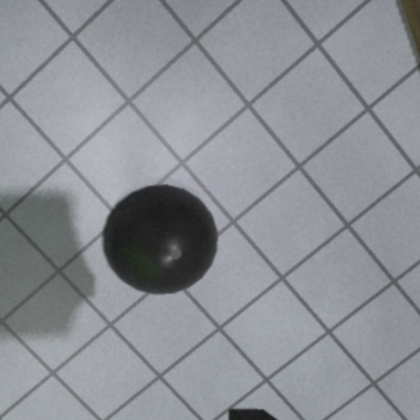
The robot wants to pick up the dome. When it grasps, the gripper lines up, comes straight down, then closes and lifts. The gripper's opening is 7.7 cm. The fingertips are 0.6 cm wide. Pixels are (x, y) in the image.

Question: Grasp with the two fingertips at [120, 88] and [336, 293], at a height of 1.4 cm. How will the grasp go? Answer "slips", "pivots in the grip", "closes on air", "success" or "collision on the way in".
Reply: closes on air
